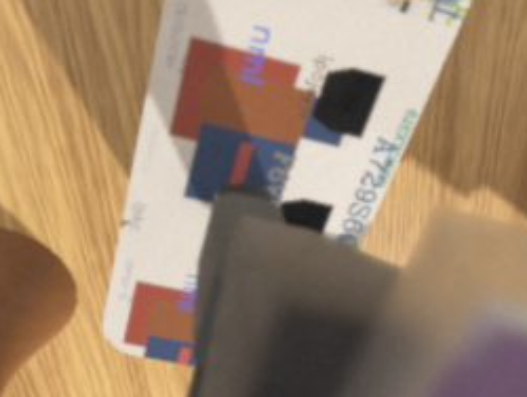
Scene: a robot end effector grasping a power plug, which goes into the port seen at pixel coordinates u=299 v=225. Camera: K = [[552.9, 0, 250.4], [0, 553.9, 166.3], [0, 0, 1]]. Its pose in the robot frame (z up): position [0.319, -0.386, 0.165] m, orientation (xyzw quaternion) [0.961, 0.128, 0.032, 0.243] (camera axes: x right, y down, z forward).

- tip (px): [237, 211]
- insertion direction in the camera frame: [0.00, -0.48, 0.88]
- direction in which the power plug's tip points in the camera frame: [-0.05, -0.34, 0.94]
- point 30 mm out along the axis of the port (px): [314, 329]
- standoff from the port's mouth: 1.1 mm
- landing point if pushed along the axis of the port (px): [237, 208]
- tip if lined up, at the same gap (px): [300, 228]

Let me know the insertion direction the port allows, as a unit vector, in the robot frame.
[0.00, 0.00, -1.00]

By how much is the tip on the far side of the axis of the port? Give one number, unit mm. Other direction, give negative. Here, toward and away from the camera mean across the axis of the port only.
-5.0

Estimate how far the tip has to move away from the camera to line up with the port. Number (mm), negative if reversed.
5.0

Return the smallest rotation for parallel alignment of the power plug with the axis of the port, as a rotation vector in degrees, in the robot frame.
[9, 0, 0]

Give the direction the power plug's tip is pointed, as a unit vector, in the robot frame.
[-0.01, -0.16, -0.99]

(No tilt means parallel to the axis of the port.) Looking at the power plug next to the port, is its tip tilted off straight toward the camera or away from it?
Its tip is tilted off away from the camera.

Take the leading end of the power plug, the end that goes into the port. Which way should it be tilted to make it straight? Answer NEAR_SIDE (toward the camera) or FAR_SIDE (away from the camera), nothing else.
NEAR_SIDE
